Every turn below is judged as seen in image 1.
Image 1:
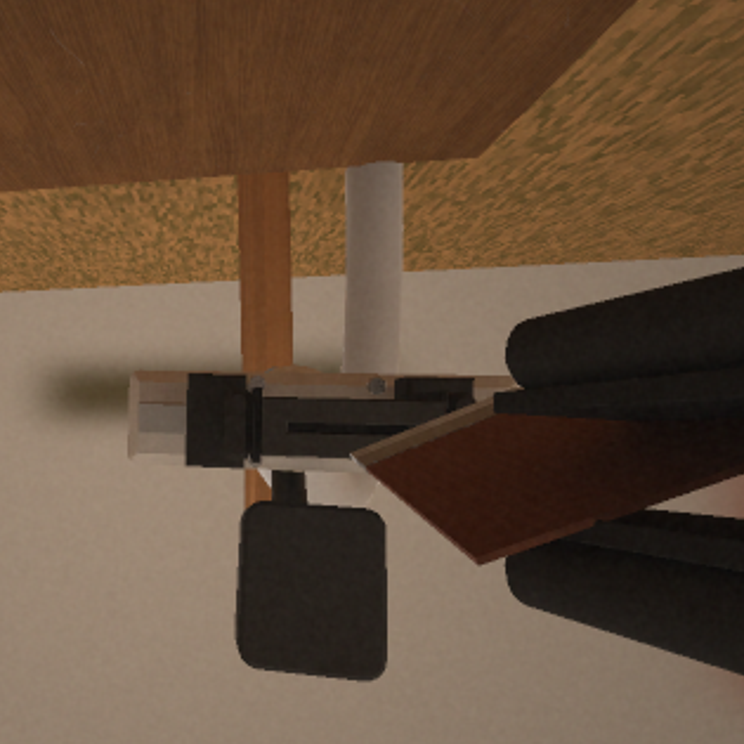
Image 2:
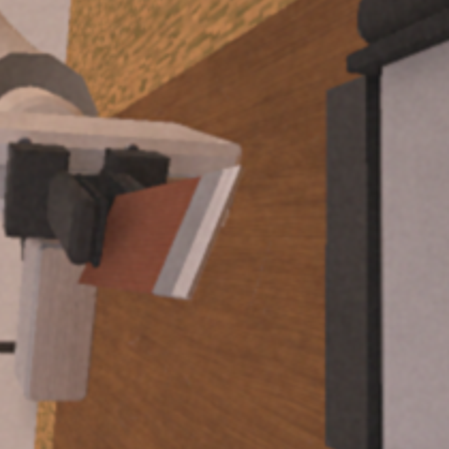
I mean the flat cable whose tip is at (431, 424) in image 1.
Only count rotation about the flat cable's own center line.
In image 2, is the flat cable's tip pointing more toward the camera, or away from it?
toward
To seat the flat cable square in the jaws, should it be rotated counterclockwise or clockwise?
clockwise
